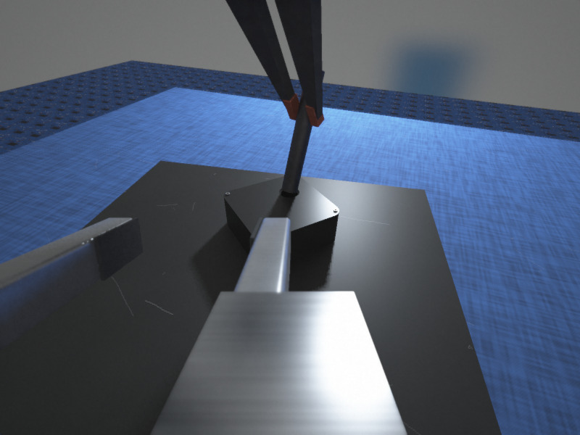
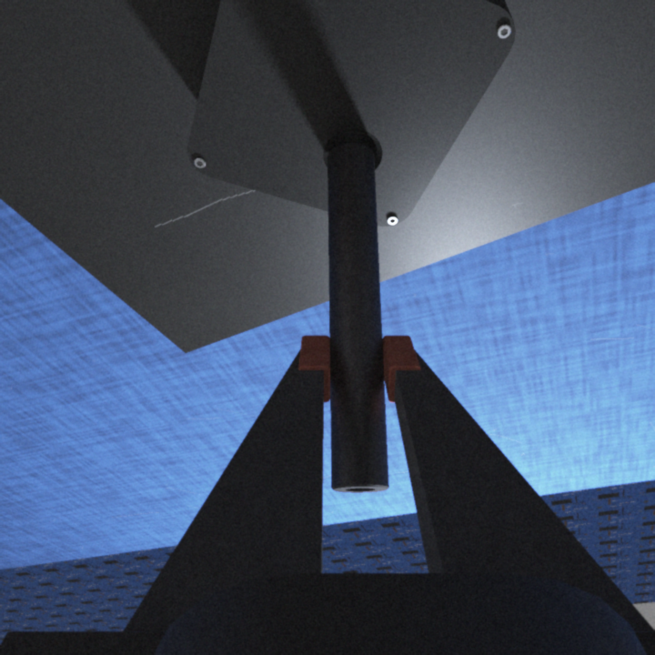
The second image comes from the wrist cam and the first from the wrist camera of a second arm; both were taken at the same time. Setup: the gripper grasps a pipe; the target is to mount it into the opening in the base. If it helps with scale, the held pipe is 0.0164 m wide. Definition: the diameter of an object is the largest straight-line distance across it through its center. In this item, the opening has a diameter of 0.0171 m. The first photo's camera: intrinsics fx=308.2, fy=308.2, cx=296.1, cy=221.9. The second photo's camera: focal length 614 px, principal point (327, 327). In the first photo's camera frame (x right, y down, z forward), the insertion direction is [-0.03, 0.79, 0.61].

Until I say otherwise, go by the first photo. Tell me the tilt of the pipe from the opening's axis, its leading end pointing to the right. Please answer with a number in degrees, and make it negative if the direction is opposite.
-11
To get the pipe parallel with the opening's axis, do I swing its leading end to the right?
yes
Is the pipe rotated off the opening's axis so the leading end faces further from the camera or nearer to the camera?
nearer
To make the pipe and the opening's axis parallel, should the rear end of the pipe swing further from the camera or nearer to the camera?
nearer
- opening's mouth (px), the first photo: (289, 192)
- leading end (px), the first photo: (289, 190)
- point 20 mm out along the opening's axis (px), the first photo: (289, 174)
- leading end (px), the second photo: (350, 157)
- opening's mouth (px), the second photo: (352, 155)
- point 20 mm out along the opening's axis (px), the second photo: (354, 190)
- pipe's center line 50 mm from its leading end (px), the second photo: (354, 287)
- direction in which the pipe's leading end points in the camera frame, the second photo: [-0.01, -0.93, 0.36]
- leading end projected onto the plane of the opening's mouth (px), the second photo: (350, 153)
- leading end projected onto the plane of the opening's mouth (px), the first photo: (289, 192)
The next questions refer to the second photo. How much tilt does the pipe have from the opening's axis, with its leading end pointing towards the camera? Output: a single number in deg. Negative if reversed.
18
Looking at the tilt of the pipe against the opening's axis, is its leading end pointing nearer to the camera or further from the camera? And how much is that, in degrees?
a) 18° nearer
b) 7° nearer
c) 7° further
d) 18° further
a
